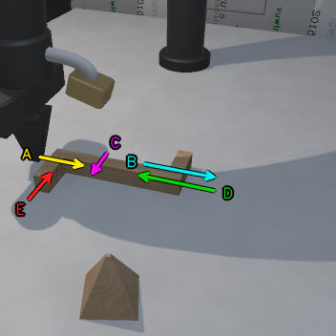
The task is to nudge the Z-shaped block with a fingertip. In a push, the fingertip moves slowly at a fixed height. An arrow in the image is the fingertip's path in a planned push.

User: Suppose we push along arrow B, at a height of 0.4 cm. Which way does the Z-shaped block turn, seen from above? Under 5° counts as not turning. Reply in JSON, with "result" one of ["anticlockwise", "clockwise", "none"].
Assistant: {"result": "clockwise"}
